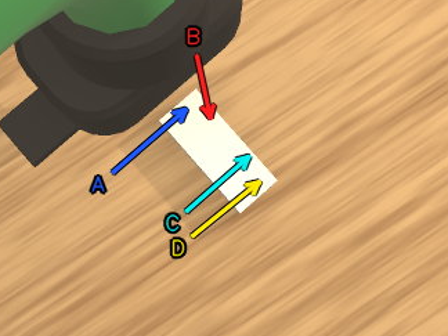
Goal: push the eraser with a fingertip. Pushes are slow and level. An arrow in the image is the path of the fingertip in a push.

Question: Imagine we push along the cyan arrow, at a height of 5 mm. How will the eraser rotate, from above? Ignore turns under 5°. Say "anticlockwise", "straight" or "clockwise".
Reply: anticlockwise
